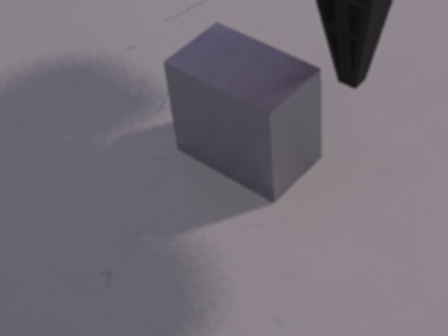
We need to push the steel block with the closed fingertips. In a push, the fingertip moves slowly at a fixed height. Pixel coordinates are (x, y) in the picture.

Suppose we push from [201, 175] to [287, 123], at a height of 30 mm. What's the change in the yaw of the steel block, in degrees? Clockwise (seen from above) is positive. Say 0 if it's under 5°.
-21
